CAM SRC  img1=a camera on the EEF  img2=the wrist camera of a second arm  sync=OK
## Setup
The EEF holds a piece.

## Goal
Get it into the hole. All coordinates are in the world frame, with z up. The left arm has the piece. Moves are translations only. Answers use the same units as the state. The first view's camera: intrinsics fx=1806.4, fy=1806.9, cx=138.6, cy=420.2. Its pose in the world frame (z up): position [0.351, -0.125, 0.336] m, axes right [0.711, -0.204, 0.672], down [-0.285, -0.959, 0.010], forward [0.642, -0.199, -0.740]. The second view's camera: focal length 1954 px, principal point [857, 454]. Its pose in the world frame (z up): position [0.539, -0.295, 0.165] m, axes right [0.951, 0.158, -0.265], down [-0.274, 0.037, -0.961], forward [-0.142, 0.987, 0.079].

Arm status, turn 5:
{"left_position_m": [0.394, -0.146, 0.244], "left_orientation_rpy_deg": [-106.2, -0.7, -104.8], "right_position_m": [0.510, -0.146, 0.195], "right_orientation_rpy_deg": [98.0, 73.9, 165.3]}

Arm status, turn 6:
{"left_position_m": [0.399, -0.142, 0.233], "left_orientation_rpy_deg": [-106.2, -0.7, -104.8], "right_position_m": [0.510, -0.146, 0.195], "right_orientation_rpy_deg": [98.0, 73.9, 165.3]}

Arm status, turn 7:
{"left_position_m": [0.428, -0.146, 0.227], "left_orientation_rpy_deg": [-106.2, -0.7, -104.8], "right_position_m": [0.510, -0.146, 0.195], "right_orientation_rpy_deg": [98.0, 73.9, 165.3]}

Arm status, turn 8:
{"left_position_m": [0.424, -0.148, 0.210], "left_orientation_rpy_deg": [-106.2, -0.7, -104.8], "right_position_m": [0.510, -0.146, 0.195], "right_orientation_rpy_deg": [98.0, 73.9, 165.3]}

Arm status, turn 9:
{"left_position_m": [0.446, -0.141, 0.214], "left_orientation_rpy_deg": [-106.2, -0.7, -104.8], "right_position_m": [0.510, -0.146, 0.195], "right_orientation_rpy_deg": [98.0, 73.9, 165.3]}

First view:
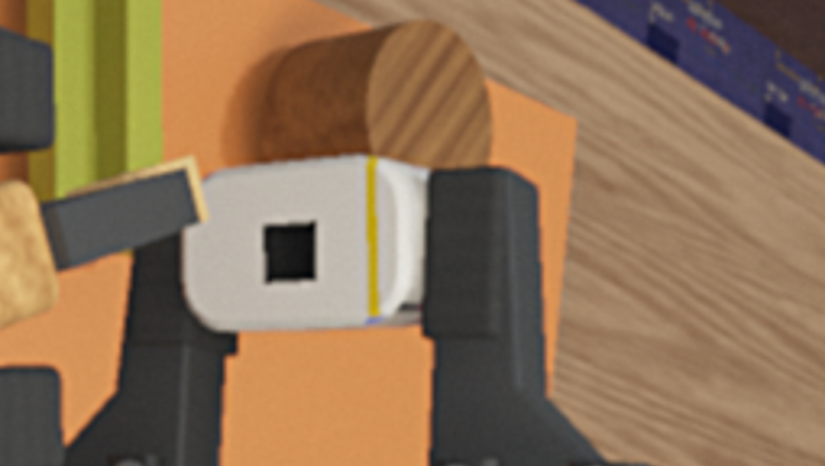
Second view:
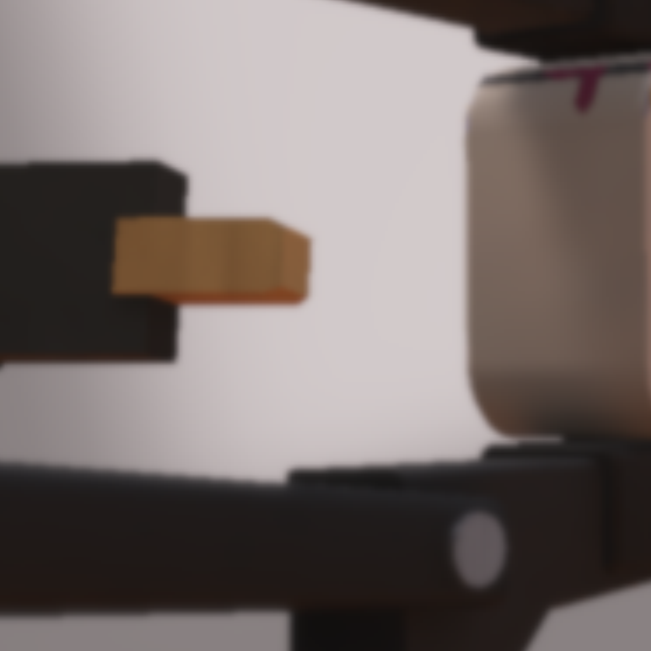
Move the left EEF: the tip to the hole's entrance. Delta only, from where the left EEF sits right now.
[0.022, -0.011, -0.008]

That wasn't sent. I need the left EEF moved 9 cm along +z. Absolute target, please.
[0.446, -0.141, 0.304]

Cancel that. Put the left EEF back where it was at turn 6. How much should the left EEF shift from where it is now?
[-0.047, -0.001, 0.019]
